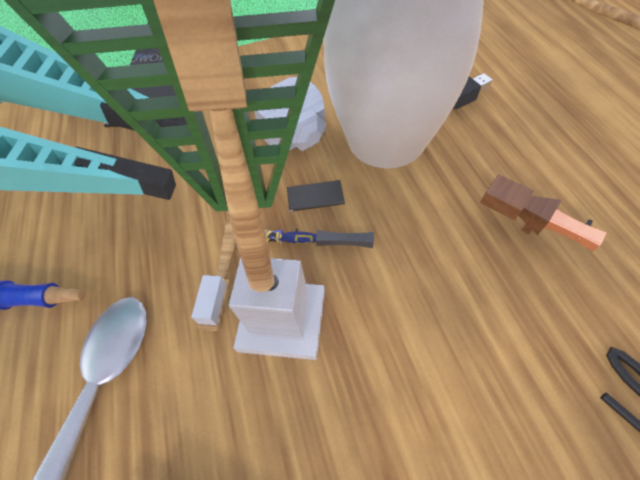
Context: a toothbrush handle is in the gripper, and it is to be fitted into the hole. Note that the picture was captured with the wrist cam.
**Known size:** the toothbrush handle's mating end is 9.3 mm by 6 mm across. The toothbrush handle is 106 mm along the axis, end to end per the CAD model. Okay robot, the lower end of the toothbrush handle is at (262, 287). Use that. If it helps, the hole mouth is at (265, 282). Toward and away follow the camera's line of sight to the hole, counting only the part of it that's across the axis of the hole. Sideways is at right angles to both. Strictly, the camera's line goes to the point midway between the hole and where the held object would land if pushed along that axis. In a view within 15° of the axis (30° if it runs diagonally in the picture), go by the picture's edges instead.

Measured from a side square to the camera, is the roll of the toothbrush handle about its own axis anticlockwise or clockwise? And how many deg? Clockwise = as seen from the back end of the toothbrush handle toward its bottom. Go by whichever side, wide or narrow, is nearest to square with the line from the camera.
Clockwise, 9 degrees
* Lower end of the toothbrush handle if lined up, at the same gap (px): (265, 281)
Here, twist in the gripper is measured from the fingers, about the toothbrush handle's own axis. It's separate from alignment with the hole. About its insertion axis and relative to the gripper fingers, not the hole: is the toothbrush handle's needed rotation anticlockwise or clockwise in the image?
clockwise
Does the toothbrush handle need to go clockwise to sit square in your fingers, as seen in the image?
Yes
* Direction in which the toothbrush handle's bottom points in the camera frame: [-0.02, 0.56, 0.83]
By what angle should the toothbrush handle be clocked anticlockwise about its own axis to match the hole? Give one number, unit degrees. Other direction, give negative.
-14
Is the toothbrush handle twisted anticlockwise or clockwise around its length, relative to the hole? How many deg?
Anticlockwise, 14 degrees
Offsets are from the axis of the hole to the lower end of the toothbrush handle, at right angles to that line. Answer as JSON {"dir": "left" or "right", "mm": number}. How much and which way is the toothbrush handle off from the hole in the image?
{"dir": "left", "mm": 1.7}
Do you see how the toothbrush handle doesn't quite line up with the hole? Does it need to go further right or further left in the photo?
It needs to go further right.
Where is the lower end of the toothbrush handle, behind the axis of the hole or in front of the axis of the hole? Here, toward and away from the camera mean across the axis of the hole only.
In front
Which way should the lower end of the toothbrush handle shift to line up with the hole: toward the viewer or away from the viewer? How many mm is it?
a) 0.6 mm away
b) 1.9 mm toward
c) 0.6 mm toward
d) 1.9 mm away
d
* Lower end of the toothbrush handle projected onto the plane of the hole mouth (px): (263, 287)
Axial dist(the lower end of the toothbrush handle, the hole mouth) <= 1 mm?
Yes
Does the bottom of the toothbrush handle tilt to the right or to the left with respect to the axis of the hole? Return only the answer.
Left
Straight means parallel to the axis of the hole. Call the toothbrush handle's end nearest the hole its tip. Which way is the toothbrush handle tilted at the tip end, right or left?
Left
